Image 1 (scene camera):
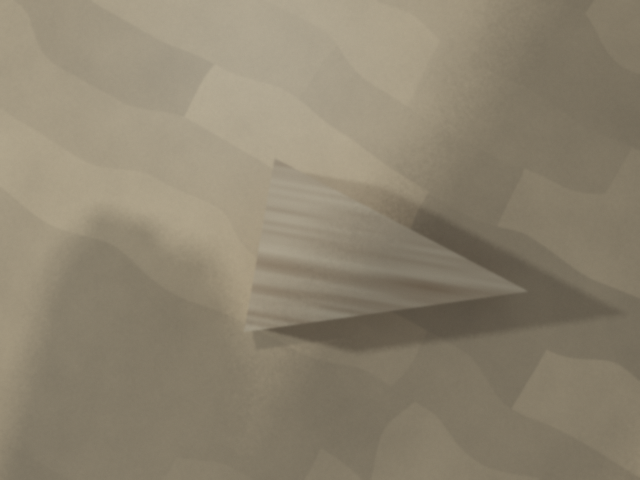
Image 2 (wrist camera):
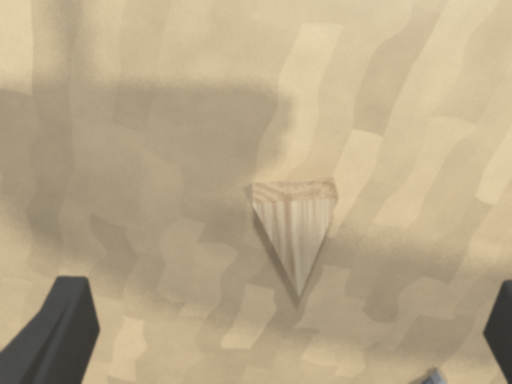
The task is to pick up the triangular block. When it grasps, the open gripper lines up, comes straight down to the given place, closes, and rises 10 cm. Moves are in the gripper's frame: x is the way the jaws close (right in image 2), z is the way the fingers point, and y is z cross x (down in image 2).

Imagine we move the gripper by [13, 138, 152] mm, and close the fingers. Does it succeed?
Yes.
